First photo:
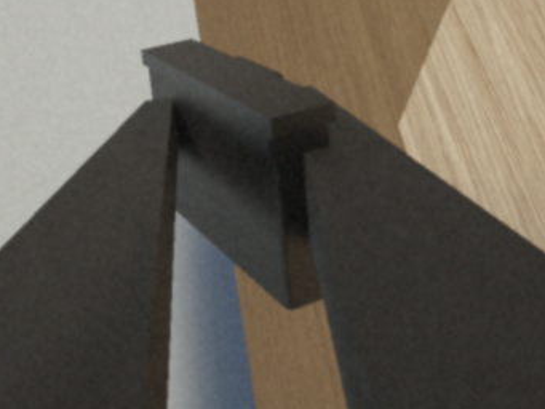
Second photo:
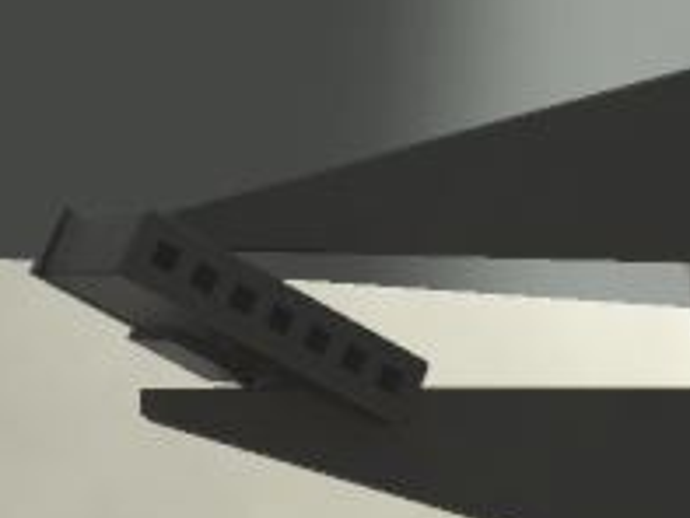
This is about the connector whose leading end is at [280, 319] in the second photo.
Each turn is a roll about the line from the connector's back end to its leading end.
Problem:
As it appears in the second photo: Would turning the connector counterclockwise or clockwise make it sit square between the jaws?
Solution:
Counterclockwise
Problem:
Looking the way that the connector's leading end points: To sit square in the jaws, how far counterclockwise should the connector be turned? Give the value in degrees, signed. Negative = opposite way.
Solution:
-25
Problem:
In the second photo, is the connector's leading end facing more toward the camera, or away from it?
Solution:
Toward
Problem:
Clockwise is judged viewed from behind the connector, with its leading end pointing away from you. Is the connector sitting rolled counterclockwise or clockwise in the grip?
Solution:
Counterclockwise
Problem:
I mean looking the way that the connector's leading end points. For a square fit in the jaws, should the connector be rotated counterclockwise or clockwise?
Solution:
Clockwise
